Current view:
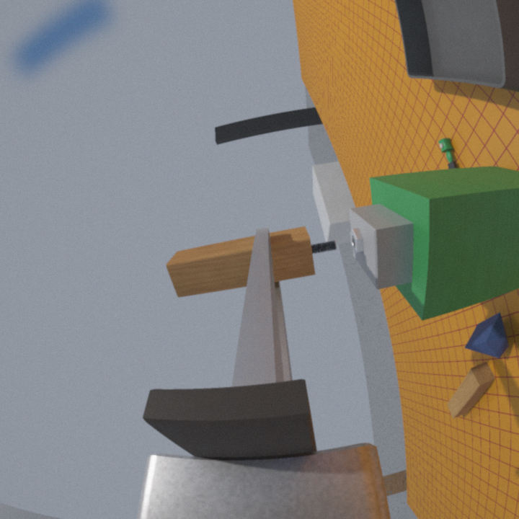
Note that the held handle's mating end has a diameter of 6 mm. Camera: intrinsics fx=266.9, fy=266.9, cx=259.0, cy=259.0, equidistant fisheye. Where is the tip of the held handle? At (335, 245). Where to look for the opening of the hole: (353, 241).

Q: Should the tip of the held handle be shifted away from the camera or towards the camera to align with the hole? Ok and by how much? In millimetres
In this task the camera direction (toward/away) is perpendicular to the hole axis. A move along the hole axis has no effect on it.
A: Can't tell exactly from this view: probably between 8 mm towards and 3 mm away. A closer look or another angle would help.
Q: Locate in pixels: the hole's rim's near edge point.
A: (354, 241)
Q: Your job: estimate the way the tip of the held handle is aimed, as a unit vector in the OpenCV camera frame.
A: [0.98, -0.18, -0.12]
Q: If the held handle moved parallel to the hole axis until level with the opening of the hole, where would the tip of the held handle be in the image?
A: (353, 241)
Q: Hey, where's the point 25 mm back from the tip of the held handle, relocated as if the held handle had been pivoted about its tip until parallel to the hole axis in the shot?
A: (292, 252)
